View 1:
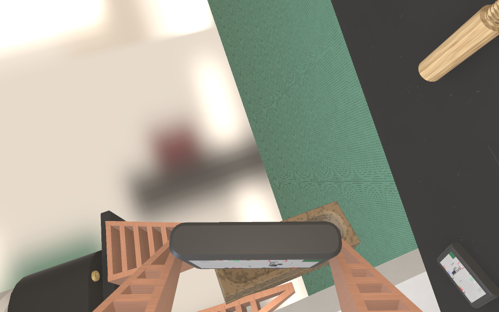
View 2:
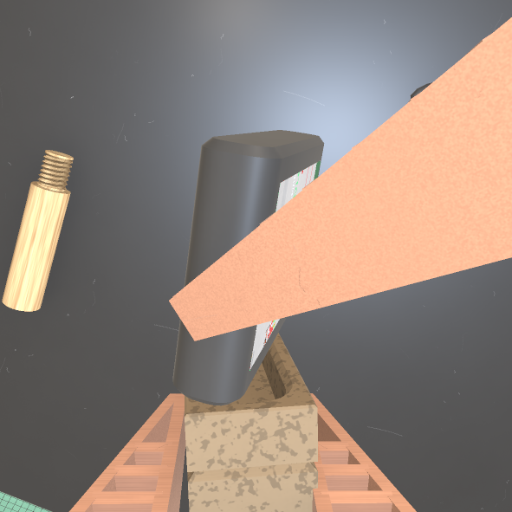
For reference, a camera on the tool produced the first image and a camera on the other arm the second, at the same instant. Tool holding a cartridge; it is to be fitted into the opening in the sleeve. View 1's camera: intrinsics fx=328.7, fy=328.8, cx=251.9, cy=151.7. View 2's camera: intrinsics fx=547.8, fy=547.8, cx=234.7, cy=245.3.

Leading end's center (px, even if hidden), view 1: (255, 254)
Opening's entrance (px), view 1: (285, 244)
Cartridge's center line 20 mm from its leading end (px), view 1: (255, 248)
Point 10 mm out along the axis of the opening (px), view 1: (288, 236)
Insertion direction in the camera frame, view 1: [-0.03, 0.57, 0.82]
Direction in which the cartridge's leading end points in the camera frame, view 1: [0.01, 0.41, 0.91]
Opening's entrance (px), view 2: (233, 342)
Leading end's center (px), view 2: (245, 337)
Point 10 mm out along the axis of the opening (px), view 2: (232, 300)
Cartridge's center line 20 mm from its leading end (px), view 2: (260, 242)
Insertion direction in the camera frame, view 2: [0.03, 0.98, 0.18]
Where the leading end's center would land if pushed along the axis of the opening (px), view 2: (246, 369)
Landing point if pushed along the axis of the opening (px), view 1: (254, 259)
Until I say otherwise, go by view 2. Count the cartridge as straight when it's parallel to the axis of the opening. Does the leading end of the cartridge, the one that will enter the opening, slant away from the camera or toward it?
away
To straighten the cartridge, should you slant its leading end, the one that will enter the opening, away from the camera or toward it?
toward
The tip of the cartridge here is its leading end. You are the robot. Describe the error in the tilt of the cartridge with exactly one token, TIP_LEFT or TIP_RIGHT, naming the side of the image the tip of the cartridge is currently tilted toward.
TIP_LEFT
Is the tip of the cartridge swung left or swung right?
It's swung left.
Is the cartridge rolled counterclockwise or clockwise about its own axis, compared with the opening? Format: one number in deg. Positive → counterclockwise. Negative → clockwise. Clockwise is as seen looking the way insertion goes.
-21.2
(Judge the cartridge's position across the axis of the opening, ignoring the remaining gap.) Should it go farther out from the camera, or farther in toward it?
Farther out from the camera, 16 mm.
